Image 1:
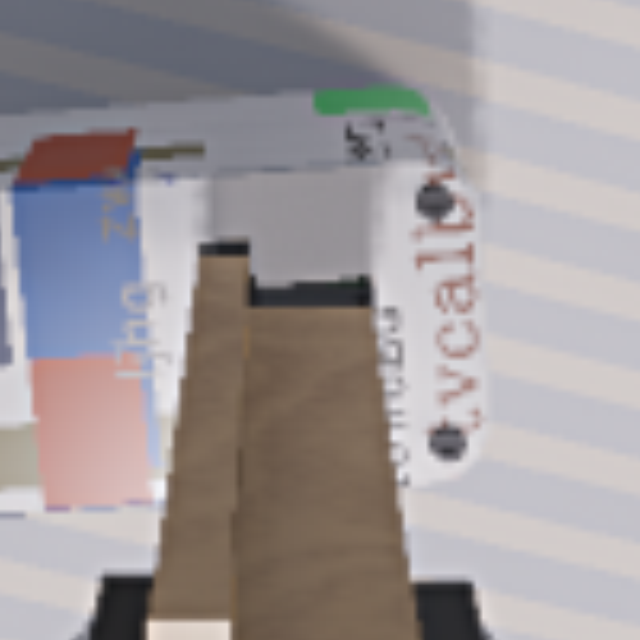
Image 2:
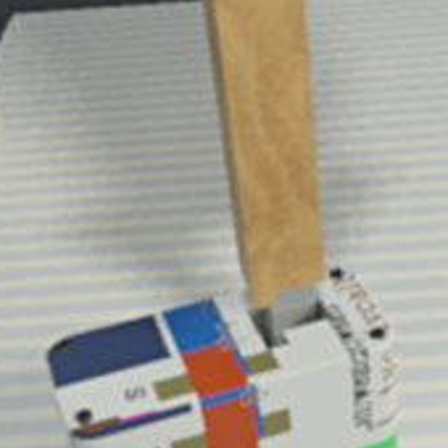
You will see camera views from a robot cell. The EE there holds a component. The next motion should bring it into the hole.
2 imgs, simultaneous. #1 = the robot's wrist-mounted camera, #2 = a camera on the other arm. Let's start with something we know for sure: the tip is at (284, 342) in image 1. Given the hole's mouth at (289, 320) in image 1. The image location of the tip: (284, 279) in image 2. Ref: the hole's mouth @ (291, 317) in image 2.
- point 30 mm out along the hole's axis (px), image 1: (290, 392)
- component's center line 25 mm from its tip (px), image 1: (284, 406)
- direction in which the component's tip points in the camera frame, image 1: [-0.03, -0.34, 0.94]
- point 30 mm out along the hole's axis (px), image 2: (281, 222)
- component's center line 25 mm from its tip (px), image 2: (275, 196)
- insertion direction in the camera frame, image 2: [0.05, 0.76, 0.65]
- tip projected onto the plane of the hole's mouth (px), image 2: (288, 317)
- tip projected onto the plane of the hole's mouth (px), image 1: (283, 315)
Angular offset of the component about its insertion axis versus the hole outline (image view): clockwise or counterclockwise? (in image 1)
clockwise
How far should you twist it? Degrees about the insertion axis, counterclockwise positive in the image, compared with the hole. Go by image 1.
+6
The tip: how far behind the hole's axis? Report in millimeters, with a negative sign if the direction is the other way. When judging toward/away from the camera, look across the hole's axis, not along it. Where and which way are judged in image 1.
-0.6
